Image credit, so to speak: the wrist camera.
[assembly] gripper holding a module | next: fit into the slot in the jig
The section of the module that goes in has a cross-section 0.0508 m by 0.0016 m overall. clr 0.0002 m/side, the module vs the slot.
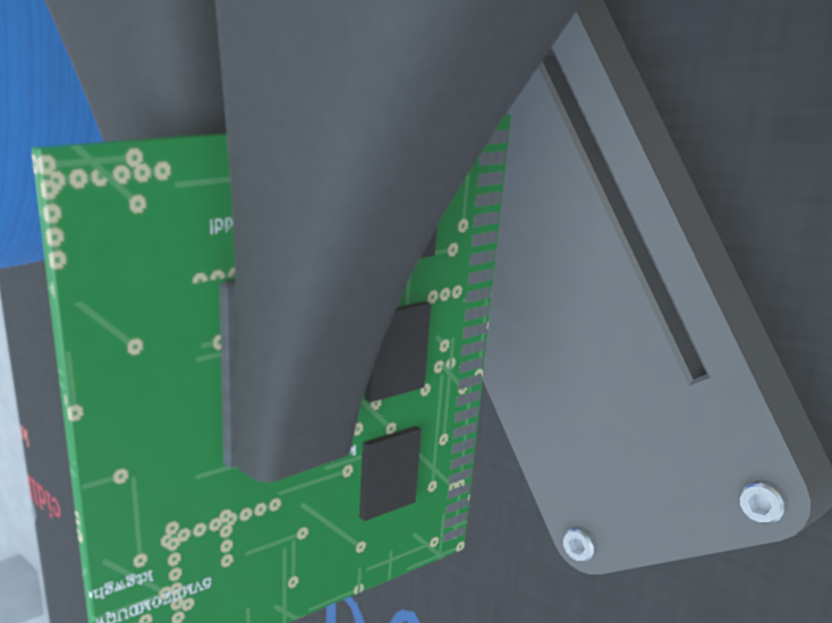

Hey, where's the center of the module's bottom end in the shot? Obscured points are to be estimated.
[480, 354]
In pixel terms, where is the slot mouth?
[617, 209]
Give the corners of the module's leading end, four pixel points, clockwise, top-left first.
[499, 119], [512, 120], [465, 544], [456, 538]
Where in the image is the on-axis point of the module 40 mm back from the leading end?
[160, 439]
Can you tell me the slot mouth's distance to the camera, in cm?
12.9 cm
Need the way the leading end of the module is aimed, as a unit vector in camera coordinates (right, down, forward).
[0.84, -0.23, 0.49]
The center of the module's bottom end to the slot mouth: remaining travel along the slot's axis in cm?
3.73 cm
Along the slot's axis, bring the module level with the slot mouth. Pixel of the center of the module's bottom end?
[660, 300]
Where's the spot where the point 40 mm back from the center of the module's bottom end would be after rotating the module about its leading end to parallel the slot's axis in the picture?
[174, 446]
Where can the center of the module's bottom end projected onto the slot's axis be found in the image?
[432, 243]
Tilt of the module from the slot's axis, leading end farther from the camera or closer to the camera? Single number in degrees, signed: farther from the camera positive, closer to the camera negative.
-4
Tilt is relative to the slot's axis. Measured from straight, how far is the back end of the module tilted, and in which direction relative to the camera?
4°, away from the camera
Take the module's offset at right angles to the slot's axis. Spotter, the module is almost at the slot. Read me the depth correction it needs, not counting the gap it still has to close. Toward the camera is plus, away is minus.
-3.6 mm
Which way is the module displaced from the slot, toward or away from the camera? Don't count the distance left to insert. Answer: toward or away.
toward
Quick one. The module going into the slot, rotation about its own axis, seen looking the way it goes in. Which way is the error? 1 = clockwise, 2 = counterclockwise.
1
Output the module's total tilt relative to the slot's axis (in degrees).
4°
